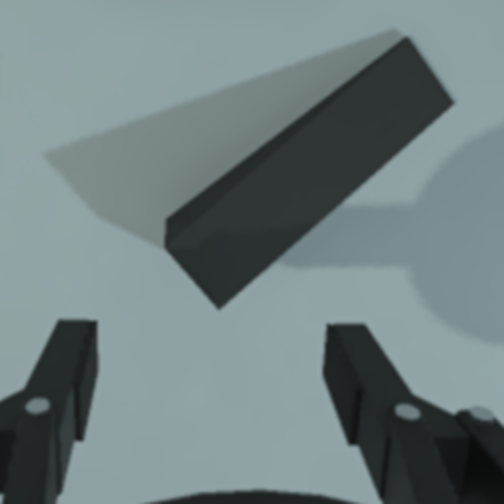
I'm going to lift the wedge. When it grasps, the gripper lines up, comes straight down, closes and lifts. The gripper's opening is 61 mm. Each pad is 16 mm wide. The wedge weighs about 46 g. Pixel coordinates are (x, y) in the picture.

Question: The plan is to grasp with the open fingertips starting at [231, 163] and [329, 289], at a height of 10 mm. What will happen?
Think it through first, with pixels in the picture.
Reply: Way in: clear.
The fingers overlap it by 12 mm from their tips.
Width at the pads: 29 mm
Once gripped, the pads press on it head-on.
Weight: about 46 g
Center of mass: [276, 193], 6 mm horizontally from the middle of where it's gripped
The pads can hold that.
Answer: It's held firmly, and lifts cleanly.
